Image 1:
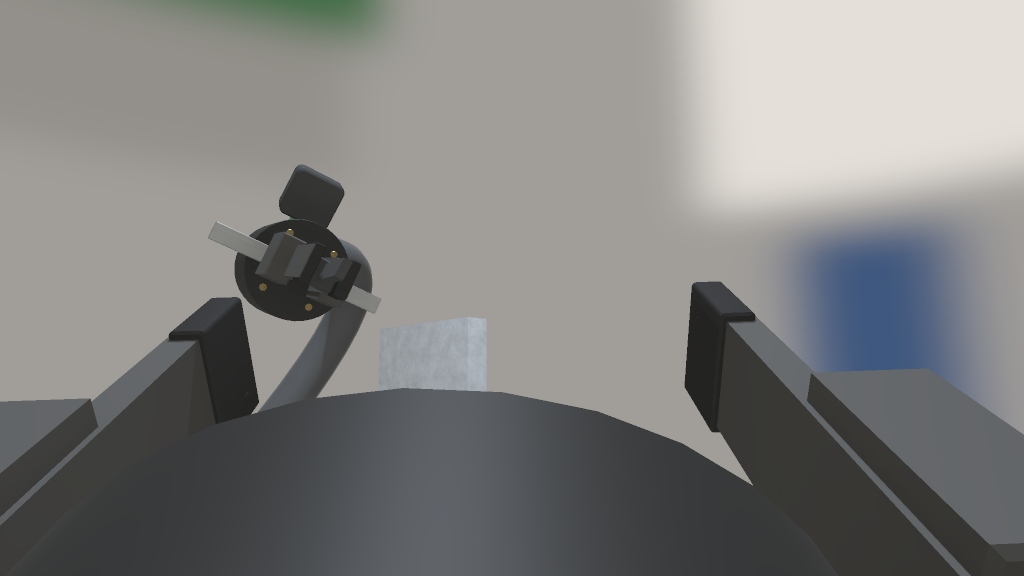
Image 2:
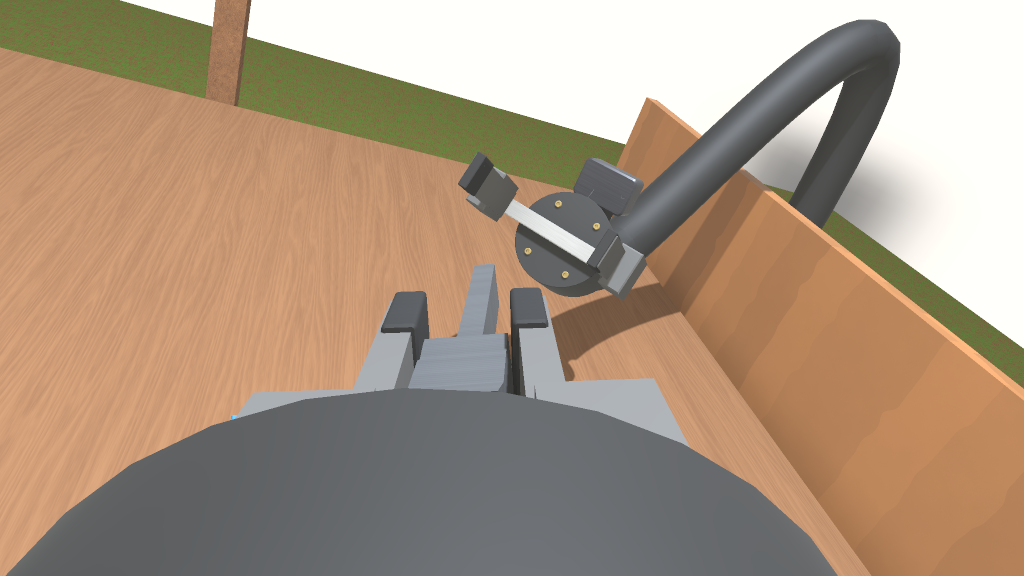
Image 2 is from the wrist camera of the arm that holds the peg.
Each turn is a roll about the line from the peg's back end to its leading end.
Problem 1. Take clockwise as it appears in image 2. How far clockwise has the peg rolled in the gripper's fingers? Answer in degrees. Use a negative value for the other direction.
-4.4

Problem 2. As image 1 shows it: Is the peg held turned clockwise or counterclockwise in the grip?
clockwise

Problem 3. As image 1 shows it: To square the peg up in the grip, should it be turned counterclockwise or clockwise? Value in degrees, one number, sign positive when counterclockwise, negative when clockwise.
4.4

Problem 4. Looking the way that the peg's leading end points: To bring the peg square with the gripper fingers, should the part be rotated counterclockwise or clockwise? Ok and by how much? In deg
4.4° clockwise

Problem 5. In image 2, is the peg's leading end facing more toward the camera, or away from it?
away
